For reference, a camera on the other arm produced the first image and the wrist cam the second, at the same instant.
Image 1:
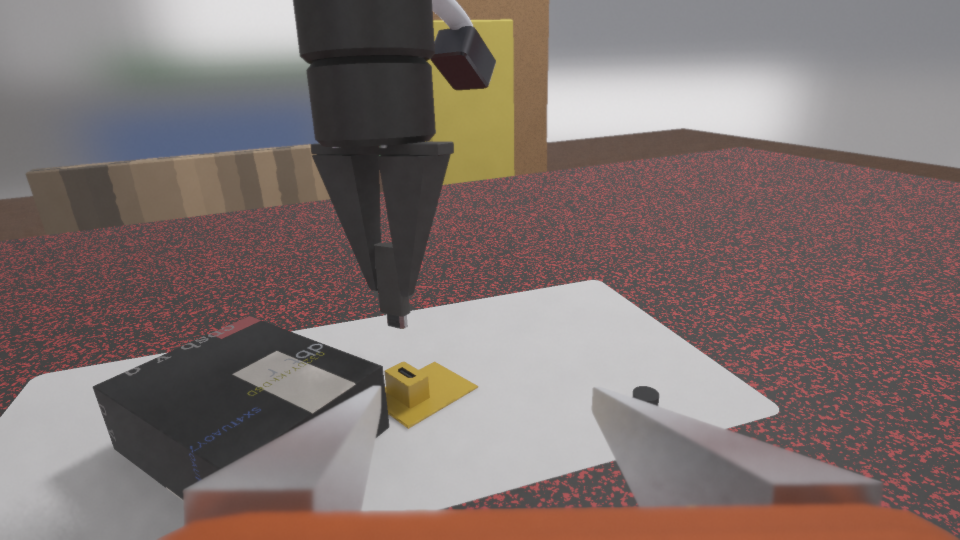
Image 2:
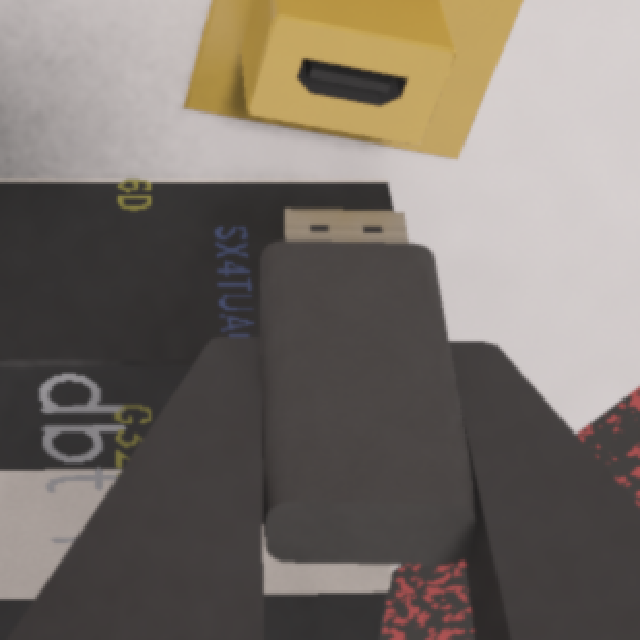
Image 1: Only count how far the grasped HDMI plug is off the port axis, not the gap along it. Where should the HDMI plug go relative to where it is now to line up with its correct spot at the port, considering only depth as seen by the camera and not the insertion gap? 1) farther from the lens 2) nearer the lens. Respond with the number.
2
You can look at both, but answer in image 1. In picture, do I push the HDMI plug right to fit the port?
Yes
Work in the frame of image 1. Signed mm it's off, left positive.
3 mm
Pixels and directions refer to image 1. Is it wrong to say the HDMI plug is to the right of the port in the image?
Yes
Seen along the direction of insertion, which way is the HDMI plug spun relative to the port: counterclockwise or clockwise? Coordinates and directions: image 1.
It's spun counterclockwise.
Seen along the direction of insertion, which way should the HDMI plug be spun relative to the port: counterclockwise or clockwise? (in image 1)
It should be spun clockwise.
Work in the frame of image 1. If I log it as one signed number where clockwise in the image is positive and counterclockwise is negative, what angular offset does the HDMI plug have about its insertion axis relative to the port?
-13°
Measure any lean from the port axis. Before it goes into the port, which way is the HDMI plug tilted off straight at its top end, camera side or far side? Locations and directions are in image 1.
Far side
